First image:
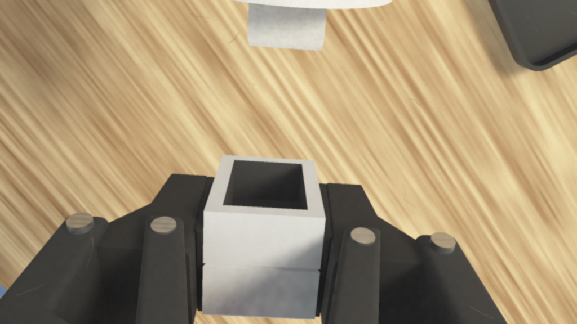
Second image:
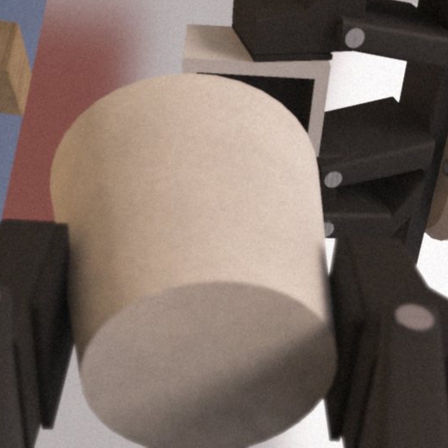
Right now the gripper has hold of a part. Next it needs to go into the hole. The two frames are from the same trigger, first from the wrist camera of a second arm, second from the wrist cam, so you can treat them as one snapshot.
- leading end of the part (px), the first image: (284, 35)
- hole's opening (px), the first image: (266, 182)
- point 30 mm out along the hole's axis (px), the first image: (275, 44)
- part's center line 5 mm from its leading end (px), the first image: (286, 13)
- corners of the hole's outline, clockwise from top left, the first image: (234, 159), (302, 163), (307, 210), (222, 205)
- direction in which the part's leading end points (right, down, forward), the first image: [-0.07, 0.90, 0.44]
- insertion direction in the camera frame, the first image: [-0.07, 0.94, 0.33]
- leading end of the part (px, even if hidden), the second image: (183, 161)
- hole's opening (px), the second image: (252, 109)
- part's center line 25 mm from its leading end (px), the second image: (192, 232)
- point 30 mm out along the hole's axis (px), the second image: (256, 172)
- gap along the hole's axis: 30.6 mm
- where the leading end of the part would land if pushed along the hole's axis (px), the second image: (189, 97)
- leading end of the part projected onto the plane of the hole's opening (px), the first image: (276, 160)
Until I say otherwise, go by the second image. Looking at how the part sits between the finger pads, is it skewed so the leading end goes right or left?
left
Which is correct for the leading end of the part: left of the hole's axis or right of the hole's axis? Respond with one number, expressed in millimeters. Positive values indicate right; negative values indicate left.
-14.7
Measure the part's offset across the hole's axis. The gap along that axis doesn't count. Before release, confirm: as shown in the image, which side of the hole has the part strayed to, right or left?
Left
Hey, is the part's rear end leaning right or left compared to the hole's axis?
right
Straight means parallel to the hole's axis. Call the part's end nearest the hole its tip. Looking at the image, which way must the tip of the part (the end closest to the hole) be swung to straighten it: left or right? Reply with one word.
right
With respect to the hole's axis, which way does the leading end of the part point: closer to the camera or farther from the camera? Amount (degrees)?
0 deg
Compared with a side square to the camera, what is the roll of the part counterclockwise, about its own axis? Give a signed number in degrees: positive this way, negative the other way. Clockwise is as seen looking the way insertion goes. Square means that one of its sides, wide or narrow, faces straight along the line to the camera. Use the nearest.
-8
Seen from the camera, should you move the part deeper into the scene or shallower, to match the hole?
Deeper
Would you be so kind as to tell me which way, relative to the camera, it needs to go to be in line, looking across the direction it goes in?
Away from the camera
